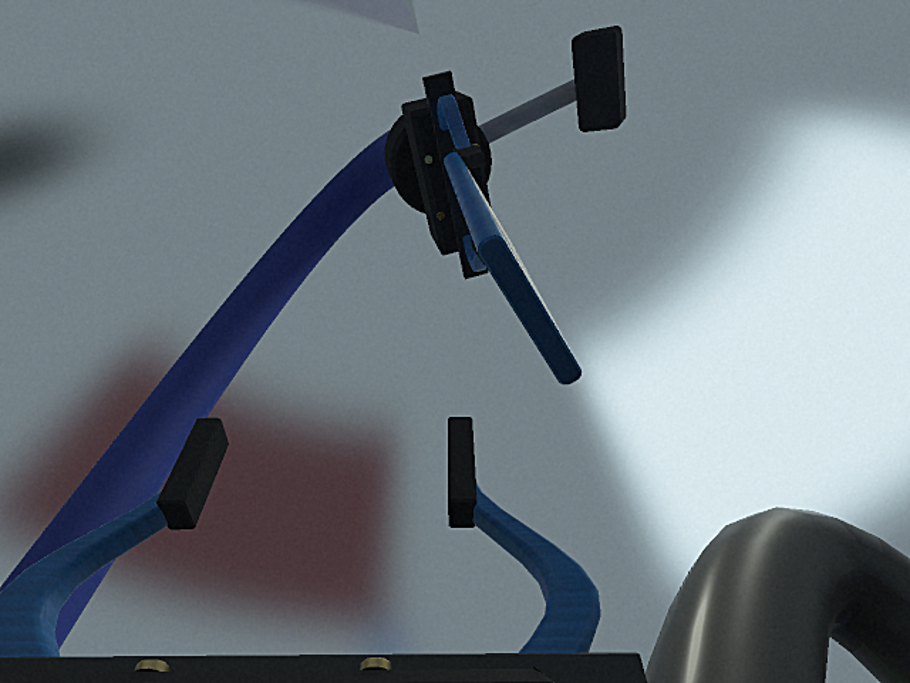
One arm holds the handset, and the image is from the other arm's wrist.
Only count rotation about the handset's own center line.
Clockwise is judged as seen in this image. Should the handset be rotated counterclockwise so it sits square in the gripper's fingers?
No
